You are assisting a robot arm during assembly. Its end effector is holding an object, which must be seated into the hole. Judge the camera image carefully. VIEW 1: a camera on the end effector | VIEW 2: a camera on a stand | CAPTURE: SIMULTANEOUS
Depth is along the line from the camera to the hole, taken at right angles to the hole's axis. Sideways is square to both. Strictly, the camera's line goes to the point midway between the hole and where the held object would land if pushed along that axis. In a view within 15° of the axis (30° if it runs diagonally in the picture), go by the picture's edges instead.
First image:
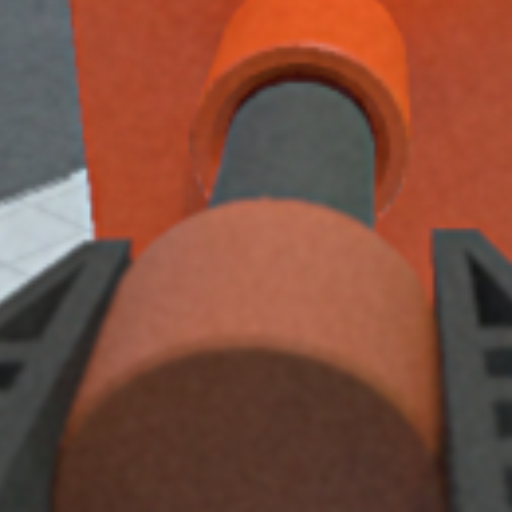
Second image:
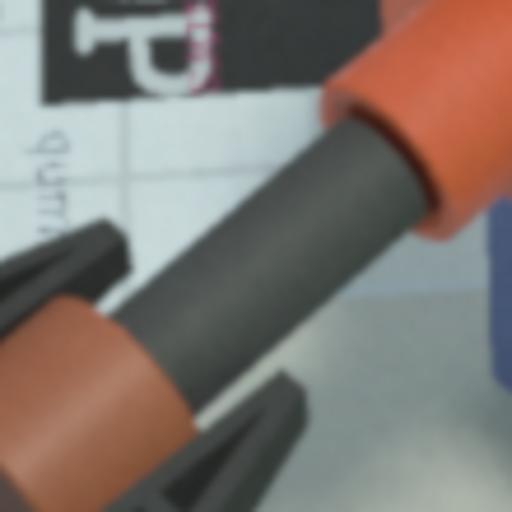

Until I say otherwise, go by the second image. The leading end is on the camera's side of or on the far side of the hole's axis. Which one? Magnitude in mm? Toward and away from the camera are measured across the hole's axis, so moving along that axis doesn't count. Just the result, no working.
0.0 mm
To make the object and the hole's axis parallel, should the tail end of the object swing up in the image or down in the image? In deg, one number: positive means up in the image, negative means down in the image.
0
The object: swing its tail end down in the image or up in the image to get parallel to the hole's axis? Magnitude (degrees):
0°
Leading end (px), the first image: (300, 152)
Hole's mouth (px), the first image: (300, 148)
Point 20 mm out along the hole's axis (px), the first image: (287, 233)
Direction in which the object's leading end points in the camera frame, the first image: [-0.01, -0.31, 0.95]
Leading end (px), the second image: (379, 170)
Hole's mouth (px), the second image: (385, 165)
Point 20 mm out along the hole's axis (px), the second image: (257, 273)
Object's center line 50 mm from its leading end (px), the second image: (48, 454)
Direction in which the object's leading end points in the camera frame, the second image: [0.69, -0.59, 0.42]
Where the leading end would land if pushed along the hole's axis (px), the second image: (385, 165)
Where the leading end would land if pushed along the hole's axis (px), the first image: (300, 148)
